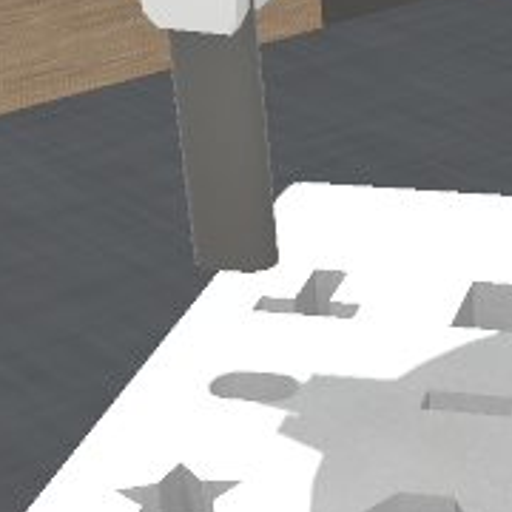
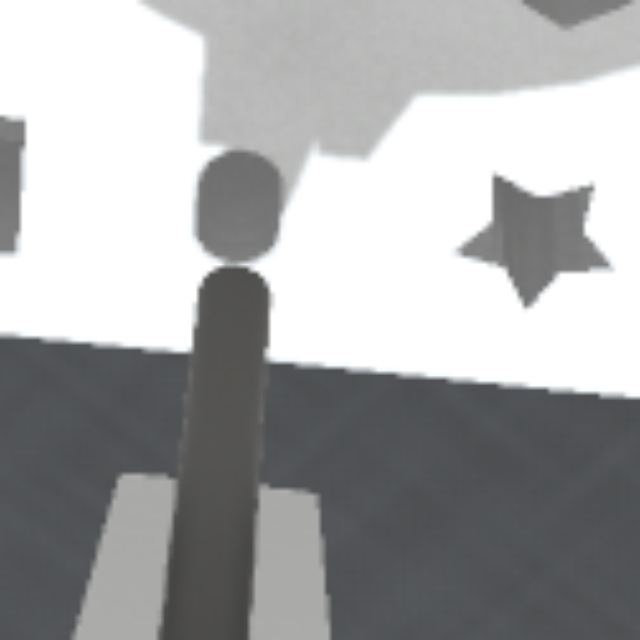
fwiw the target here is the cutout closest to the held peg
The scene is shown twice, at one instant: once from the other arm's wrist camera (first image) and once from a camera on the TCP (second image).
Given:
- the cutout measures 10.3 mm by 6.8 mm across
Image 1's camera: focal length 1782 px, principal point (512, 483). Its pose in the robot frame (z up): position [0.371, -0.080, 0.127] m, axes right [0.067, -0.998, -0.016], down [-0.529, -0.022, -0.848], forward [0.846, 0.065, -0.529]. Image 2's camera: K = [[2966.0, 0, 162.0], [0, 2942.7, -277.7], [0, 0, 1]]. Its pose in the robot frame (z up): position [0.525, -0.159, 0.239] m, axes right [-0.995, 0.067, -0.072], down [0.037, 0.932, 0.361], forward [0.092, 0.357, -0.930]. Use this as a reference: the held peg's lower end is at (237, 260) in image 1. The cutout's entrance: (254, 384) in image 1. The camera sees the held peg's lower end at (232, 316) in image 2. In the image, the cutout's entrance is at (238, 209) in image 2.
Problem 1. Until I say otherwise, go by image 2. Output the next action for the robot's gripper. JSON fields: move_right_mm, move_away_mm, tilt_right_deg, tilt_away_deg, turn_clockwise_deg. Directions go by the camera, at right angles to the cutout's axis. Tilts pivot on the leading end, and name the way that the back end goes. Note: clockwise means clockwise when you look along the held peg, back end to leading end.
{"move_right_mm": -0.3, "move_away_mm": -0.3, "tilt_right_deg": 0, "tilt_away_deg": 0, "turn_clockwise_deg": 0}
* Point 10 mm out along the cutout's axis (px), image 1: (245, 303)
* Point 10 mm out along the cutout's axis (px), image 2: (232, 275)
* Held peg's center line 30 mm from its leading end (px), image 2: (210, 565)
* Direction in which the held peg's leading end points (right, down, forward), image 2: [0.07, -0.36, 0.93]
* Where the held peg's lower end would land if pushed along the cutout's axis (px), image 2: (242, 213)
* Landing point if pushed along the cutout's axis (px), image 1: (250, 385)
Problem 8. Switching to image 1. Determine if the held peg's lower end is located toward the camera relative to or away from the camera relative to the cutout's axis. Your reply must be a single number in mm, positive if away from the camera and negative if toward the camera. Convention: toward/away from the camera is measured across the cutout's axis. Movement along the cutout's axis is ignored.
0
